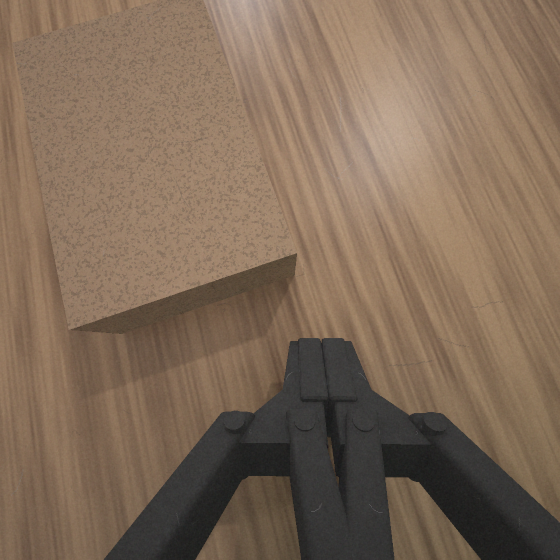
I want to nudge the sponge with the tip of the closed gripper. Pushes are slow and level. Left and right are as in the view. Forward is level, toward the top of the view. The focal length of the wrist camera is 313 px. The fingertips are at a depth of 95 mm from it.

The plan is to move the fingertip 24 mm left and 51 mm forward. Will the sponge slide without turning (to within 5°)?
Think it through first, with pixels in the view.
The push goes from [319, 357] to [243, 203].
In the view, it goes mostly up.
The center of mass is at [160, 164].
The push's line passes right of the center of mass.
Pushing up, right of the center of mass, turns it counterclockwise.
Answer: No.

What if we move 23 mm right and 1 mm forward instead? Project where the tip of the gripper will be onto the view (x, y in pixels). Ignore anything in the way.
[396, 354]
